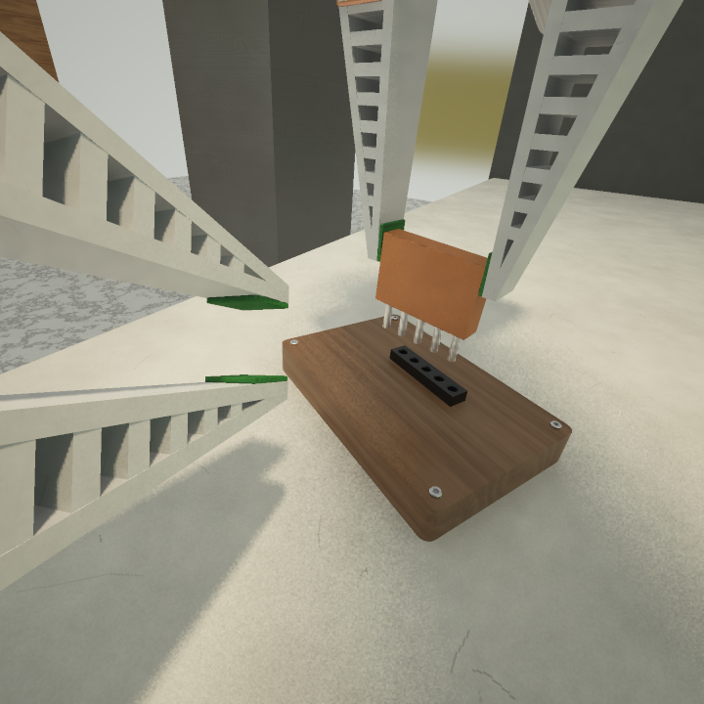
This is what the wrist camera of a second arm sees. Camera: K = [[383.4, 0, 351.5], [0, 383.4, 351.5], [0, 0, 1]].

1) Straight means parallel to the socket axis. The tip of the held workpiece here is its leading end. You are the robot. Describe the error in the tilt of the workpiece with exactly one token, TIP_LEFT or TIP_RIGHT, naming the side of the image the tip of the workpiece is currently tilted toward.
TIP_LEFT
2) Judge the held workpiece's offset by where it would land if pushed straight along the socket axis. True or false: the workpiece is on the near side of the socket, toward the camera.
True
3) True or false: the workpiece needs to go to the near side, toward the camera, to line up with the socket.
False
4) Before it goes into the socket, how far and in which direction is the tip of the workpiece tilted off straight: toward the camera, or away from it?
2° away from the camera
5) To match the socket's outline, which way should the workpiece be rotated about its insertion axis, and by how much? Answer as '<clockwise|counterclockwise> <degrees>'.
clockwise 15
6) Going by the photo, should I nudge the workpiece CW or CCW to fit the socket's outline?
Nudge it 15° CW.
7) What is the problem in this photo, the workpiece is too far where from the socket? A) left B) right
A
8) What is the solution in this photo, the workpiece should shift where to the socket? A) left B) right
B
